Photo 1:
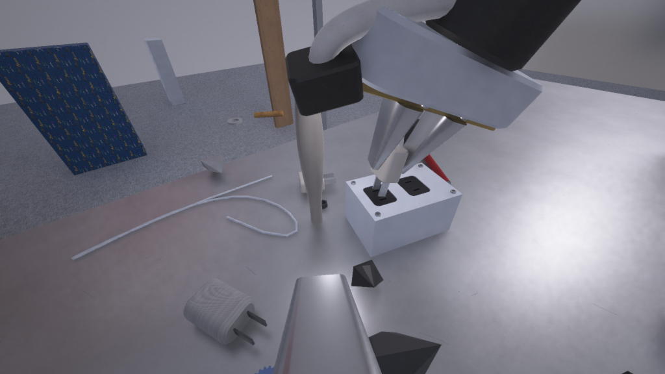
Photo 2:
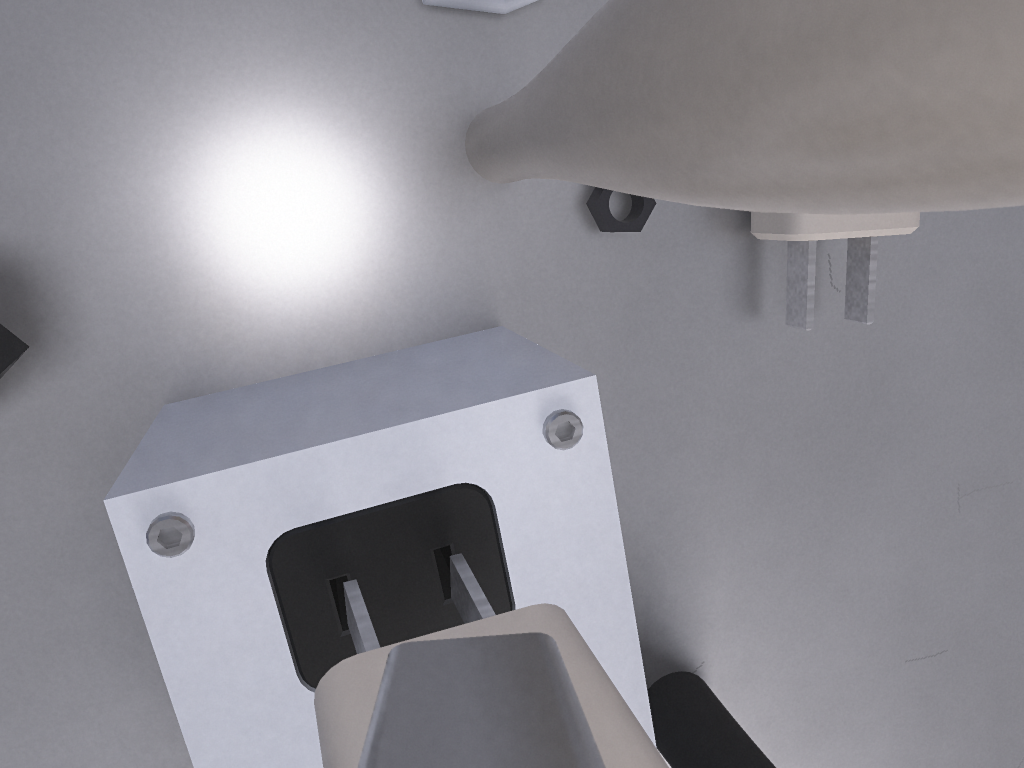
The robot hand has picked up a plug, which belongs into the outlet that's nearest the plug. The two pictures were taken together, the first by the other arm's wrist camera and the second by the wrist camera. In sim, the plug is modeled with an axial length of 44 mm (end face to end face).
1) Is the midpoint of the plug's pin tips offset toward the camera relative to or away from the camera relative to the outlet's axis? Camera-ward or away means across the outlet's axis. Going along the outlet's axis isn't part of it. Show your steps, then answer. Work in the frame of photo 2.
Photo 2: tip at [404, 586], outlet at [397, 589]
Photo 1: tip at [378, 192], outlet at [379, 194]
Let g be the gap along the axis, d the offset away from photo 2's camera, and s the offset to the right in photo 2
s ≈ 0.9 mm
In photo 2 it looks 0.0 mm out along the axis: 0.45 g + 0.89 d - 0.01 s = 0.0
In photo 1 it looks 1.4 mm out along the axis: 0.78 g + 0.37 d + 0.5 s = 1.4
Solving: g = 1.6 mm, d = -0.8 mm
Final answer: toward
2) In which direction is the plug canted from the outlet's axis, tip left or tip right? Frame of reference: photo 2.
left
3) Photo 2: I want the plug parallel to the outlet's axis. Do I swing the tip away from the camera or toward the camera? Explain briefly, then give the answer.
If it were straight, the plug would be seen about 27° from end-on
It's seen about 42° from end-on
Its tail end leans 42 - 27 = 15° away from the camera, so its tip points toward the camera
Final answer: away
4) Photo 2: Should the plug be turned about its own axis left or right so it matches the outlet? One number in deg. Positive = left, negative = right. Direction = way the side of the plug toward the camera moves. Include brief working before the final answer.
Across its tip, its midline runs from [344, 601] to [461, 572]
Matched to the outlet, that would run from [345, 607] to [460, 566]
So it's rolled about 6° right
Final answer: 6
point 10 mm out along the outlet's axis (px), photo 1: [380, 185]
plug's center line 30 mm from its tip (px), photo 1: [388, 161]
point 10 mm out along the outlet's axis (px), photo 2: [409, 629]
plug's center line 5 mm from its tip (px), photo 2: [416, 614]
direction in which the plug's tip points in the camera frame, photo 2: [-0.38, -0.42, 0.83]
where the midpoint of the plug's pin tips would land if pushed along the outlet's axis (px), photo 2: [402, 580]
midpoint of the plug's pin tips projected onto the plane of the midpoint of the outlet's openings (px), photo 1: [378, 194]
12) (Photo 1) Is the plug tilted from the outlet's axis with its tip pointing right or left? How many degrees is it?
left, 10°
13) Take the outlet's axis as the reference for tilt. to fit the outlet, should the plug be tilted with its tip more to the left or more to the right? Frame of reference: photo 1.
right
